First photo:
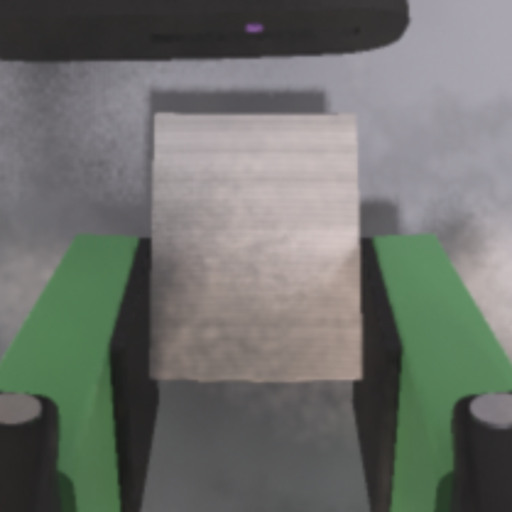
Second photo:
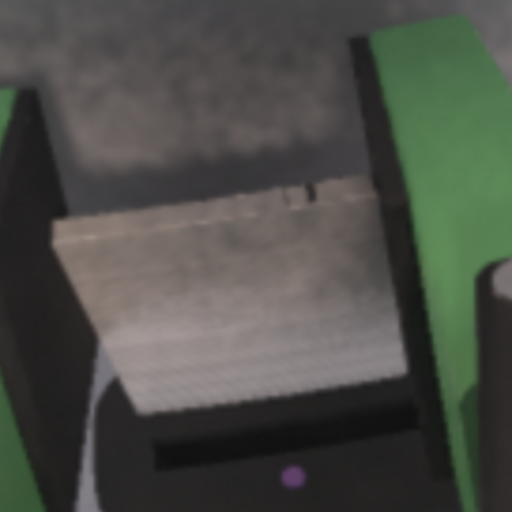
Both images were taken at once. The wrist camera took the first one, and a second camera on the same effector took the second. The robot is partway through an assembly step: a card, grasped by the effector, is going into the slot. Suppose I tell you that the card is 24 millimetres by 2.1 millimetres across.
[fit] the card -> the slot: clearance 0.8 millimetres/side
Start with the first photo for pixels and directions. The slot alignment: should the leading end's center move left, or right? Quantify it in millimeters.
0 mm
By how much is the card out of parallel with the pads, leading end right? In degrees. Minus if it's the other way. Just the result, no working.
0
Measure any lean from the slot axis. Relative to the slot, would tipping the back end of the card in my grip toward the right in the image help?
Yes
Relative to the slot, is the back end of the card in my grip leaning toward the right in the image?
No
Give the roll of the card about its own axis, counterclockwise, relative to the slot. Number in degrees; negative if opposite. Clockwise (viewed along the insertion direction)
0
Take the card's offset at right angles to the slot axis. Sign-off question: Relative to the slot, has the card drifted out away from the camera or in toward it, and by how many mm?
Out away from the camera, 1 mm
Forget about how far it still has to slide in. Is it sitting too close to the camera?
No
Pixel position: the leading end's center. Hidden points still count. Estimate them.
(255, 115)
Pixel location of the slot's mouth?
(254, 36)
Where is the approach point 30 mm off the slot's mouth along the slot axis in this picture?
(263, 282)
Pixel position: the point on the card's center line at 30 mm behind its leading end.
(255, 363)
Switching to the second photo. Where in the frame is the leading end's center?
(271, 387)
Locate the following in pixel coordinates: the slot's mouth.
(288, 435)
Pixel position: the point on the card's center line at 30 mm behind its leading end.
(216, 223)
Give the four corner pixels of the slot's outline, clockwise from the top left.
(152, 438), (421, 393), (427, 427), (154, 471)
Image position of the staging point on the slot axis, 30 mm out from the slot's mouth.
(226, 294)
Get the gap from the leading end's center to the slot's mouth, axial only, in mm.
10 mm
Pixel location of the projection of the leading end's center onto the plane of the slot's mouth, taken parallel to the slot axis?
(289, 427)
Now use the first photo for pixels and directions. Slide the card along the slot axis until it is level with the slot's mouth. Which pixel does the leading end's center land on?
(252, 38)
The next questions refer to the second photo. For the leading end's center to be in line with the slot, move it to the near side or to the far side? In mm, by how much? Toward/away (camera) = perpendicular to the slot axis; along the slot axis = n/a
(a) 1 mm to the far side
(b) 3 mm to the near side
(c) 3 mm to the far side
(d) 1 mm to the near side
d
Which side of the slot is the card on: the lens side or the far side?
the far side
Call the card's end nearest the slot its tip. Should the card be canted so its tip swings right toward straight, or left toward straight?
Right
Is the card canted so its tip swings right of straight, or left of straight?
Left
